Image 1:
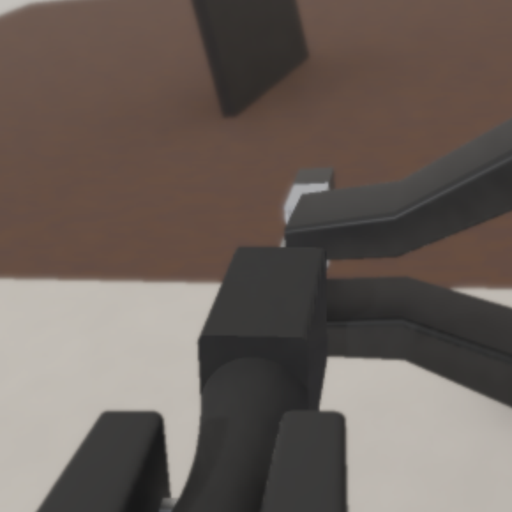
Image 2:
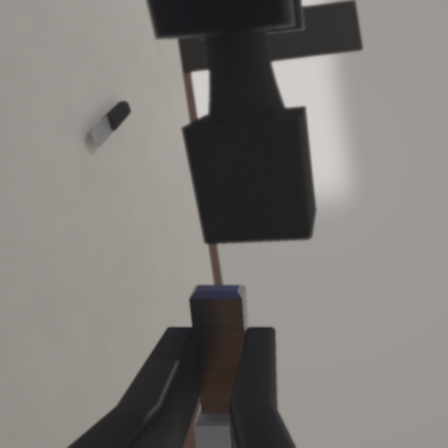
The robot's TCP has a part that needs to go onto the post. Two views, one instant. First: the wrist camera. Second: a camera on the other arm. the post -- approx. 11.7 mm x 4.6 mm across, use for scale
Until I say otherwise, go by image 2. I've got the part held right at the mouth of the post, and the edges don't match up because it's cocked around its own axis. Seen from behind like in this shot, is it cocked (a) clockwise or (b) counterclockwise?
a
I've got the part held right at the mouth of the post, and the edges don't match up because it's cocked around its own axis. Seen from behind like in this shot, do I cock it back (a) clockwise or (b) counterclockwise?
b
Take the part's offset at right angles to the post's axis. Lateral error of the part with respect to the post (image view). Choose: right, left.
Right
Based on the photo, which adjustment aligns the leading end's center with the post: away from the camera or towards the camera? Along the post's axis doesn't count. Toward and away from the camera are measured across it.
away
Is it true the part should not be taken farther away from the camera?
No
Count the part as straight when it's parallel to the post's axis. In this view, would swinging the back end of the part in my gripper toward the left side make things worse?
Yes
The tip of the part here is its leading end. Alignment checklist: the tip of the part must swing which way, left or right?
left
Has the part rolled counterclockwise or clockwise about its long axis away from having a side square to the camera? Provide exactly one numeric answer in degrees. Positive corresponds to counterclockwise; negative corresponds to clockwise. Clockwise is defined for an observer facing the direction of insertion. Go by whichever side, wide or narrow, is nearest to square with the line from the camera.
-15
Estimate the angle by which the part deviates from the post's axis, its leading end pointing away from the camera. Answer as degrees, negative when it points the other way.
-2
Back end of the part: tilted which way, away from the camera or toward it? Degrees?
Away from the camera, 2°
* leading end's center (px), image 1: [282, 307]
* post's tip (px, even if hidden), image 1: [279, 322]
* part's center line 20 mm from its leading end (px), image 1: [257, 396]
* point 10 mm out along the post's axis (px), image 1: [269, 352]
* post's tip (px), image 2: [217, 287]
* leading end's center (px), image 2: [263, 226]
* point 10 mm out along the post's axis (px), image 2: [214, 248]
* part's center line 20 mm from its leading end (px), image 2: [249, 127]
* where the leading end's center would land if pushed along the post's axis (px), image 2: [266, 300]
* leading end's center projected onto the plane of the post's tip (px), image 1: [298, 258]
